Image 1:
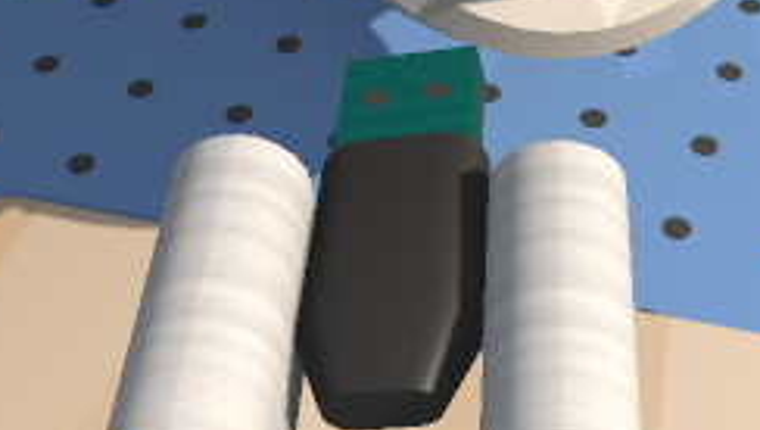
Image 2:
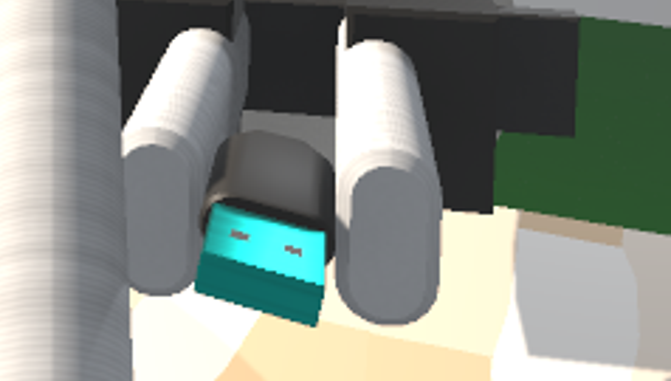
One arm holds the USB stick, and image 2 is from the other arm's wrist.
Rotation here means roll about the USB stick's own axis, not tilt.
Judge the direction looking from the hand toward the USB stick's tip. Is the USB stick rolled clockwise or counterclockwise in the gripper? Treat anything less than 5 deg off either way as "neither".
counterclockwise
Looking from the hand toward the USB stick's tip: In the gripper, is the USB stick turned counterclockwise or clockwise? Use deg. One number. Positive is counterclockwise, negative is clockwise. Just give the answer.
10
